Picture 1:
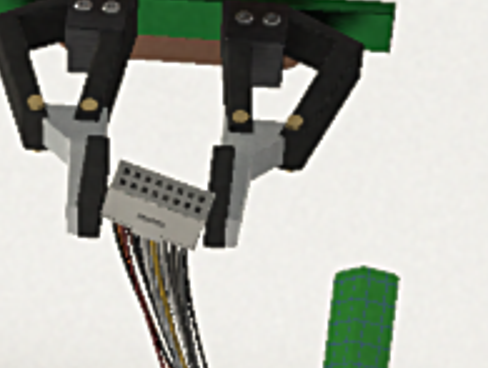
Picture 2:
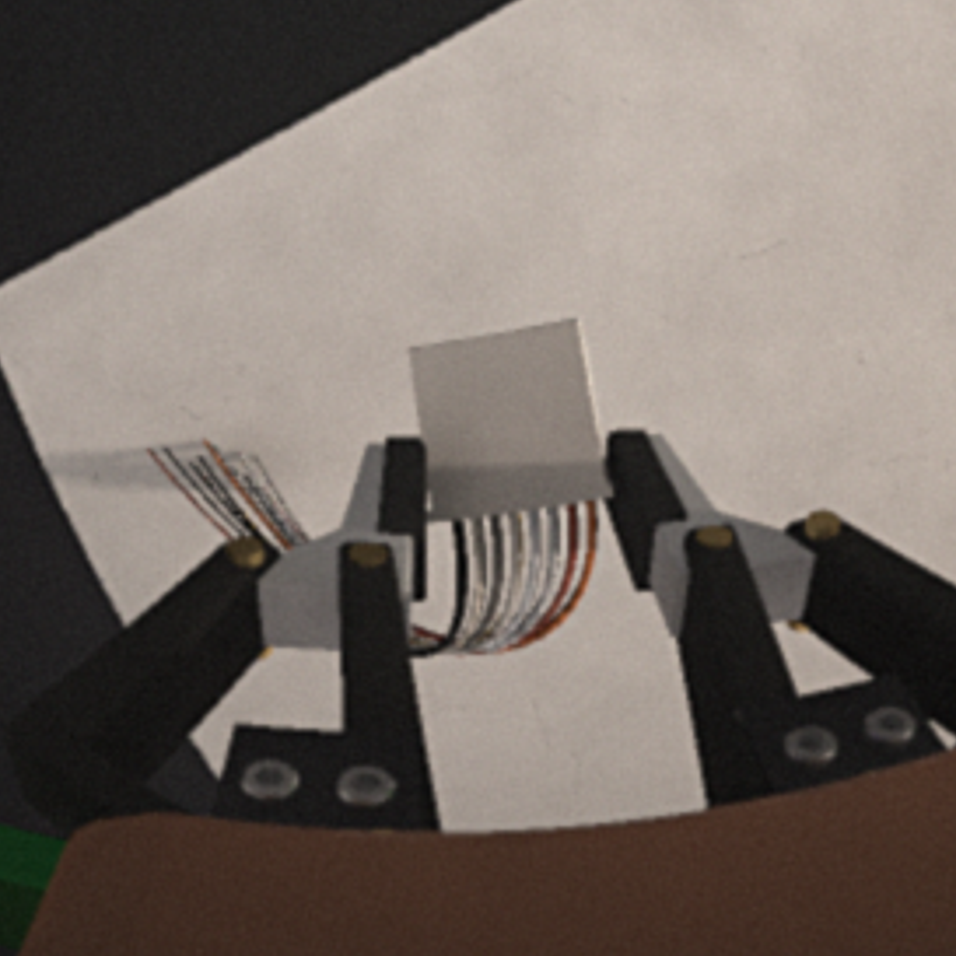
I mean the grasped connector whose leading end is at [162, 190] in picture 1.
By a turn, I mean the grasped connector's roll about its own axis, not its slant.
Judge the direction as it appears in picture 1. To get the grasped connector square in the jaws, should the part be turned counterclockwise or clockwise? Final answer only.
Counterclockwise
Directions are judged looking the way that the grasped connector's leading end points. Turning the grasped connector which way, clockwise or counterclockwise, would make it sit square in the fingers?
Clockwise
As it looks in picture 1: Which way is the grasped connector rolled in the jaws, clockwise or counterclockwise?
Clockwise
